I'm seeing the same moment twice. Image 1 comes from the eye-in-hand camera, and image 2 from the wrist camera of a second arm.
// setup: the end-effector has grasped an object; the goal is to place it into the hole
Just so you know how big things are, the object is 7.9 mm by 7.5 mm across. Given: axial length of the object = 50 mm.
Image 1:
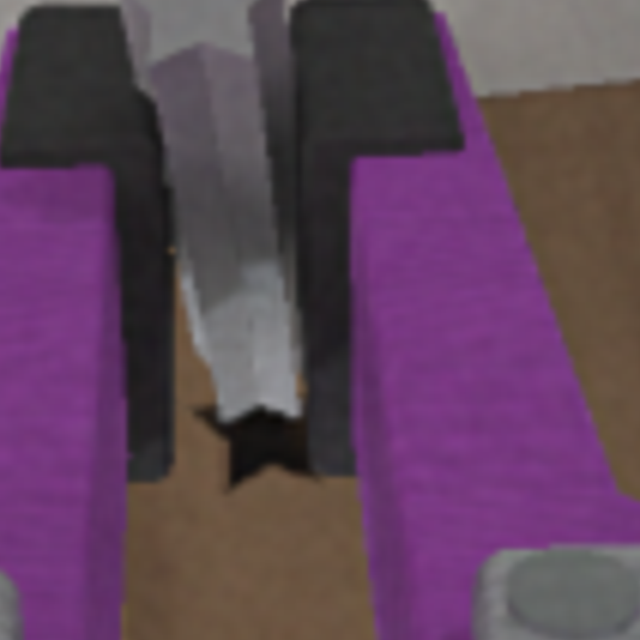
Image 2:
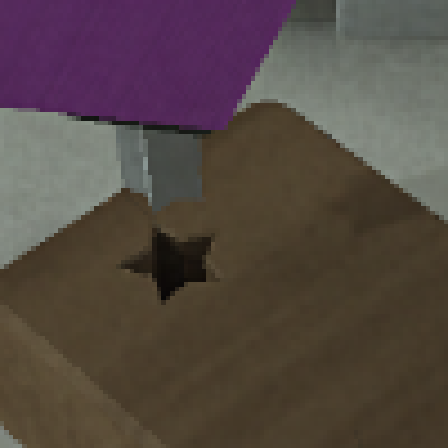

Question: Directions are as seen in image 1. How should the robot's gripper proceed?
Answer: Roll the object 4 deg anticlockwise, as seen from its upper end. Then guide it straight in.
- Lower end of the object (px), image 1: x=258, y=369
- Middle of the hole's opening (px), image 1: x=266, y=423
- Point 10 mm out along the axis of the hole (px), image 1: x=263, y=370
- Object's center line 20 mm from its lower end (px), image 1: x=239, y=246
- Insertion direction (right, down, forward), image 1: [0.05, 0.51, 0.86]
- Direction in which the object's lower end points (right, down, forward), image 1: [0.08, 0.50, 0.86]
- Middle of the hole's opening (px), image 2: x=175, y=260
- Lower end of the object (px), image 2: x=166, y=183
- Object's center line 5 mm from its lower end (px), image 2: x=162, y=145
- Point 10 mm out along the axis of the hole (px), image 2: x=169, y=186
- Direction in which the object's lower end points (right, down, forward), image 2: [0.10, 0.79, 0.60]
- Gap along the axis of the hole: 10.3 mm
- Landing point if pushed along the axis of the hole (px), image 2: x=173, y=258
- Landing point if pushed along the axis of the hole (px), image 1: x=262, y=423

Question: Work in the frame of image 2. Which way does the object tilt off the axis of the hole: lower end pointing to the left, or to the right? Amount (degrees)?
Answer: Right, 1 deg

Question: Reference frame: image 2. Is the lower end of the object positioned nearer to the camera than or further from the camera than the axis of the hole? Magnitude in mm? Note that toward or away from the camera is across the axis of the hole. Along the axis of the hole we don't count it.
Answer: Further, 0.2 mm
